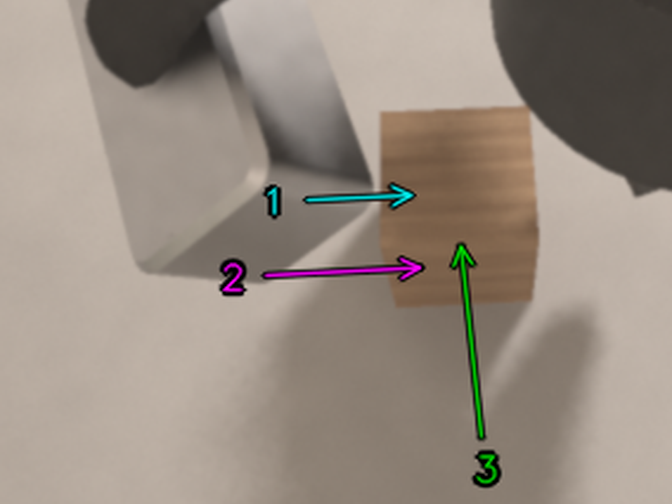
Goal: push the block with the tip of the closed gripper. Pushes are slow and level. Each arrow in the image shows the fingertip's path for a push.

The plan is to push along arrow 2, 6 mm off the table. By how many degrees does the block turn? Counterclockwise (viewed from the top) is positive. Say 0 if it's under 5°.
18
